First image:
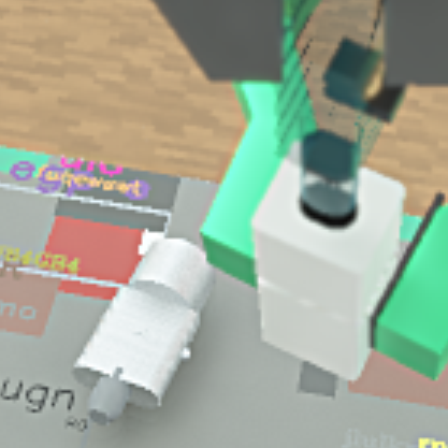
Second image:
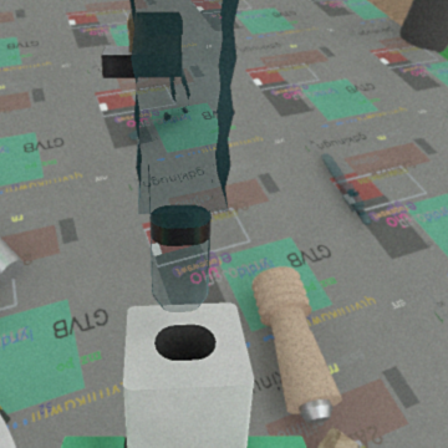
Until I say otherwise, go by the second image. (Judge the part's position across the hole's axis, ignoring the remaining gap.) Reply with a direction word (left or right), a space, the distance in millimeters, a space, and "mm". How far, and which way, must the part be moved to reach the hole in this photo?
right 0.7 mm

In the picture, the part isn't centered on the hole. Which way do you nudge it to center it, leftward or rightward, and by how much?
Rightward, 0.7 mm

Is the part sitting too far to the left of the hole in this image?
Yes

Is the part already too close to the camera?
No

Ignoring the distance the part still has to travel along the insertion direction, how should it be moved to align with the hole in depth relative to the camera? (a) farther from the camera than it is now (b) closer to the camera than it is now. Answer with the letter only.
b

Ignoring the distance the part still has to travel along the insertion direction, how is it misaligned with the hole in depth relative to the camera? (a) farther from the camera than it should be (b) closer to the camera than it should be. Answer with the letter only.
a
